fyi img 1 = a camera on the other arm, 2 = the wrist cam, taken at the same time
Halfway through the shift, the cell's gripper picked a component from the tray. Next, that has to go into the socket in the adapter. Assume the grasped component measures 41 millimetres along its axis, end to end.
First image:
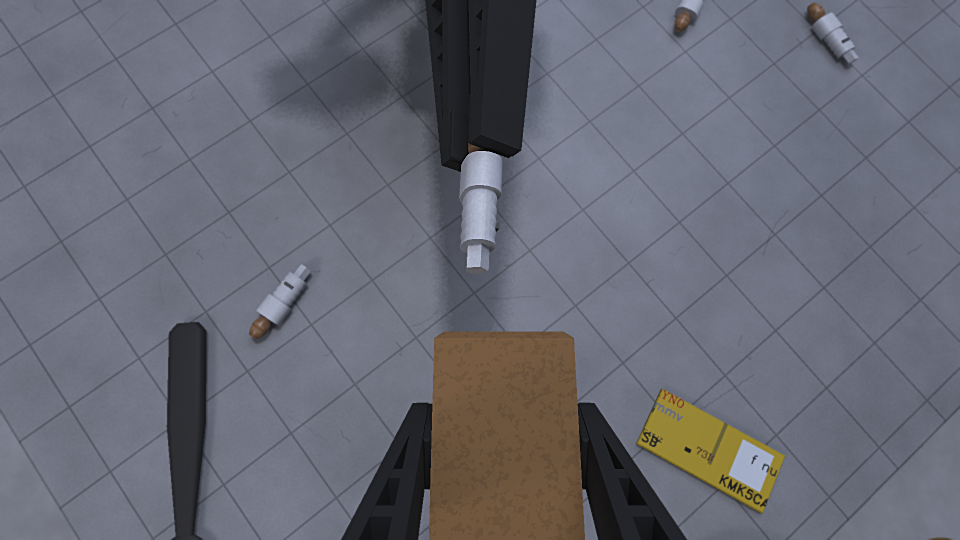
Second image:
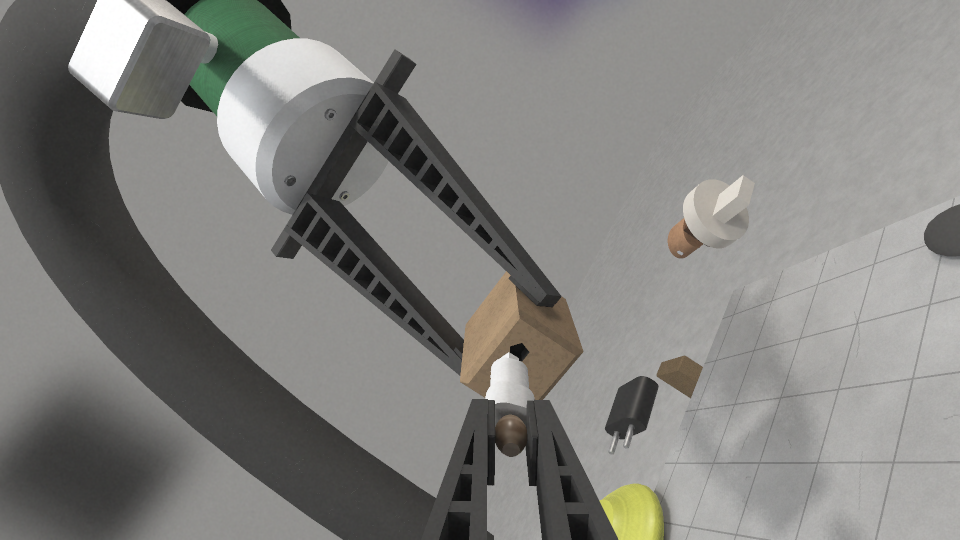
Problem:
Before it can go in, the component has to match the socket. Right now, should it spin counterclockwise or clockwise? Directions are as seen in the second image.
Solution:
clockwise
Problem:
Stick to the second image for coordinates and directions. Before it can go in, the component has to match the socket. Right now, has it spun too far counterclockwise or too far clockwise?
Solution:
counterclockwise
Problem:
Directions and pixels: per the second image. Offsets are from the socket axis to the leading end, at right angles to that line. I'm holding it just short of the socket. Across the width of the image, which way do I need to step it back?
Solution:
To the right.
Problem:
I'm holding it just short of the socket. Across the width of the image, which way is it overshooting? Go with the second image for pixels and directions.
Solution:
To the left.
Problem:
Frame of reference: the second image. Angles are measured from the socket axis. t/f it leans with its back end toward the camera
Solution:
false
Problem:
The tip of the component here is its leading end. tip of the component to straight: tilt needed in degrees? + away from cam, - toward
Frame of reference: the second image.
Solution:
+2°
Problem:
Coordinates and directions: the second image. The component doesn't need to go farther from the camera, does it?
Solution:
Yes, it does.
